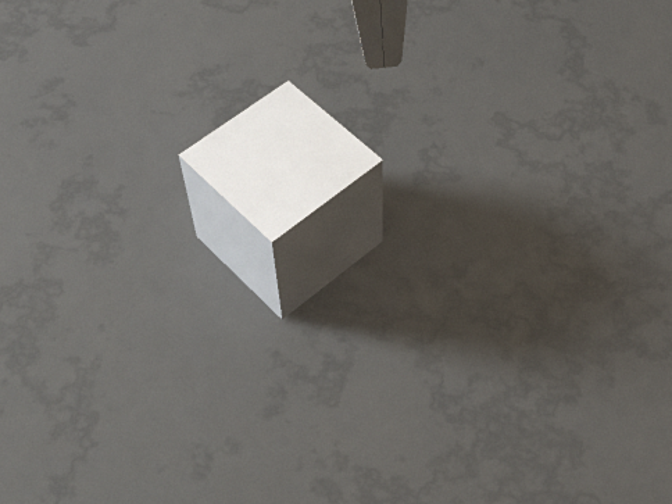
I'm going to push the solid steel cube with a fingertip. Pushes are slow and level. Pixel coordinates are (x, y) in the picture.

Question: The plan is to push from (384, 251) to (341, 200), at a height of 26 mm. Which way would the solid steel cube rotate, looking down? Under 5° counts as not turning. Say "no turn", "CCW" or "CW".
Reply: CCW
